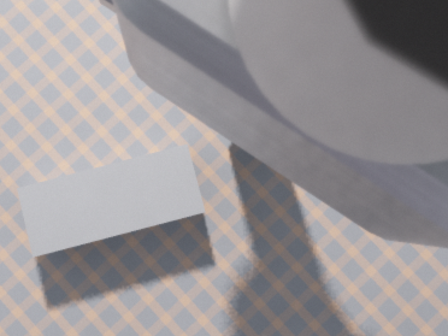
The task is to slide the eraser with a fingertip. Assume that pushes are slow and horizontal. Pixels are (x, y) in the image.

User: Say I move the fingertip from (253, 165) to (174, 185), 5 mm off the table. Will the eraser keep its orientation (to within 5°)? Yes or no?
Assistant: Yes
